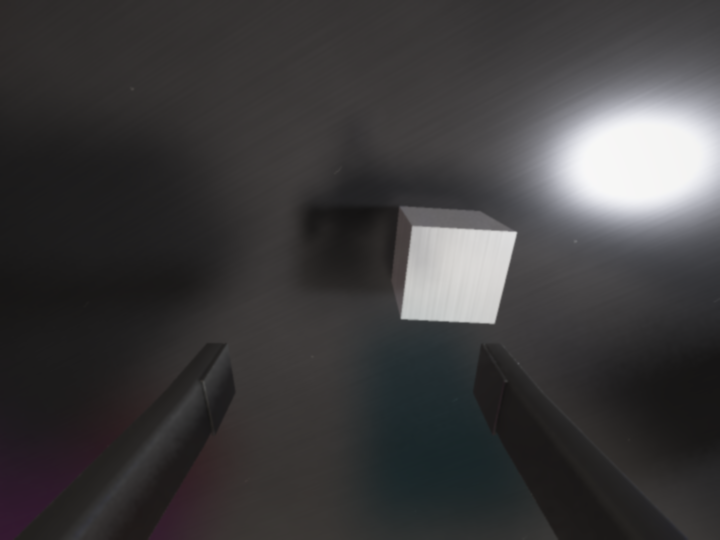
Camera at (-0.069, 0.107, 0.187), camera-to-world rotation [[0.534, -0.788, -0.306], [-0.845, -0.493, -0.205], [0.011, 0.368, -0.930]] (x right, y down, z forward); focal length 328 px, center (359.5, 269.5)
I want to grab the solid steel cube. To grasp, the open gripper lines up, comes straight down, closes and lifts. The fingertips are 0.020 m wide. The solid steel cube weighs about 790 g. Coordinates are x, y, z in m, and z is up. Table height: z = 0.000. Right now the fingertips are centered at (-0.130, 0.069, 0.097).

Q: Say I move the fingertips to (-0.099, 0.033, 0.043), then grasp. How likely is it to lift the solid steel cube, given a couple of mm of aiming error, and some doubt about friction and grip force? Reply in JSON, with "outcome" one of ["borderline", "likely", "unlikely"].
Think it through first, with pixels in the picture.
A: Open fingertips: (367, 282) and (536, 282)
Their height above the table: 0.043 m
Way in: clear.
The fingers overlap it by 0.004 m from their tips.
Width at the pads: 0.047 m
Once gripped, the pads press on it head-on.
Weight: about 790 g
Center of mass: (443, 260), 0.004 m horizontally from the middle of where it's gripped
The pads can hold that.
Answer: {"outcome": "likely"}

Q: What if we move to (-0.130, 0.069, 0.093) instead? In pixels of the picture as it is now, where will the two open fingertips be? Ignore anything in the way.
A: (235, 361) and (472, 361)

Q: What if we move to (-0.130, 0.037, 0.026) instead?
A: (331, 311) and (478, 311)

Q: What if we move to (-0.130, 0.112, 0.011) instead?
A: (215, 233) and (364, 234)
